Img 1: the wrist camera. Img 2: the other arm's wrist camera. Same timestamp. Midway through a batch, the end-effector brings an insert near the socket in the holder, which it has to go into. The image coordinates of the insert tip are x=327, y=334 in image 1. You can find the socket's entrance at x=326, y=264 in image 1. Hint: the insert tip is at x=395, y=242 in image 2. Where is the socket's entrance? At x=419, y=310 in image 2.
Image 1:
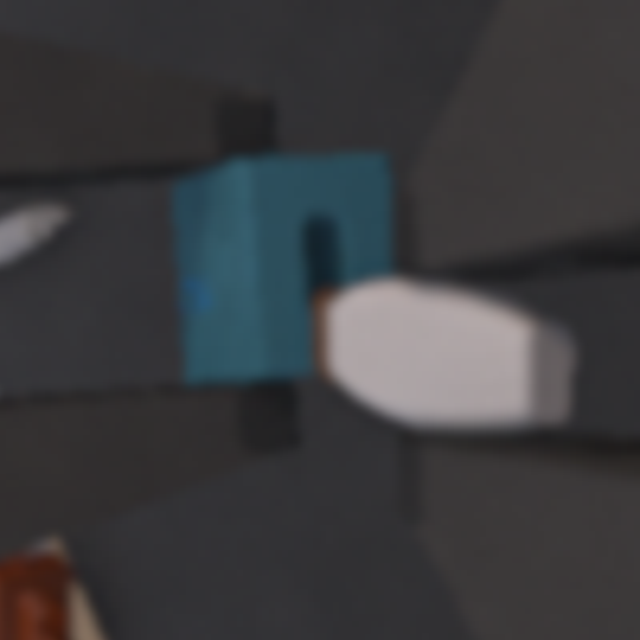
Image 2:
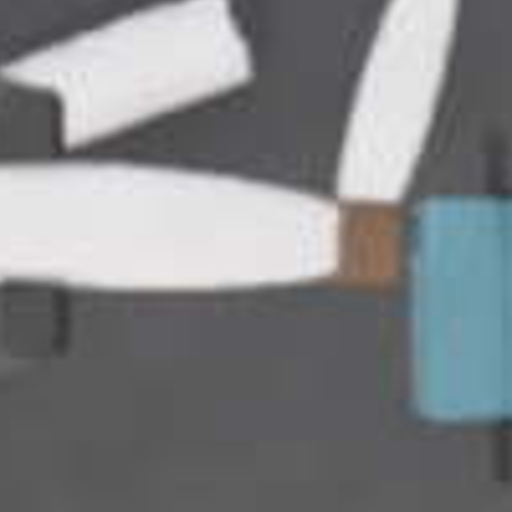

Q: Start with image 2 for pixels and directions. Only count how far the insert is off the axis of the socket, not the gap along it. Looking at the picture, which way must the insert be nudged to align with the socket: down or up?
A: Down

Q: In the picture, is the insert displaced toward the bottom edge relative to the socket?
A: No

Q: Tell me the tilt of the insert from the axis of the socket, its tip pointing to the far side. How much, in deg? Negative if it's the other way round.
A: 4

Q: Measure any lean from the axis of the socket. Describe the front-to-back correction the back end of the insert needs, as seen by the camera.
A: Leaning away from the camera

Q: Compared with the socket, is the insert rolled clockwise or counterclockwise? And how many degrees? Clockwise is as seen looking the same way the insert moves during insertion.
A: clockwise, 3 degrees

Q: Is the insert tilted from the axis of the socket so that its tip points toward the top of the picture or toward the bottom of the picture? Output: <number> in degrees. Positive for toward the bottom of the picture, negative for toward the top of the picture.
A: 5

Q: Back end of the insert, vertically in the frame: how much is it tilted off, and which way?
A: 5°, up
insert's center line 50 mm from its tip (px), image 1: x=539, y=371
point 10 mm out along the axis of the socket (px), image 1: x=366, y=256
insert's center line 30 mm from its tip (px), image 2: x=70, y=224
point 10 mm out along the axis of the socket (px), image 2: x=312, y=312
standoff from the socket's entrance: 2.2 mm
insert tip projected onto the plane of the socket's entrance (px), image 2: x=418, y=242
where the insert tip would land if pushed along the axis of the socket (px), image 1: x=319, y=334

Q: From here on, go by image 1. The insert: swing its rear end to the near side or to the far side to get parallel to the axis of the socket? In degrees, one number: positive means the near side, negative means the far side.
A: -4

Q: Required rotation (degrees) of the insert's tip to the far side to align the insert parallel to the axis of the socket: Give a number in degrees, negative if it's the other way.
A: -4
